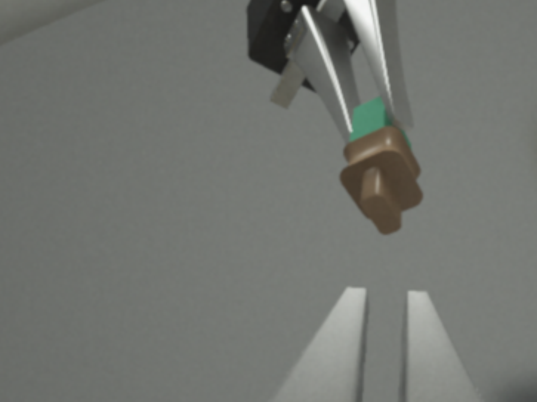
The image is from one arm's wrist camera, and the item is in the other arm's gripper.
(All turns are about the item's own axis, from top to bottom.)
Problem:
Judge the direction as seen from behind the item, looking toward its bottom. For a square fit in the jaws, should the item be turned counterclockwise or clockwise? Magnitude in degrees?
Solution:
28° clockwise
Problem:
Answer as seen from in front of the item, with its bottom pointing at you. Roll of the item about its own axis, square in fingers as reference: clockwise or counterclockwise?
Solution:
clockwise
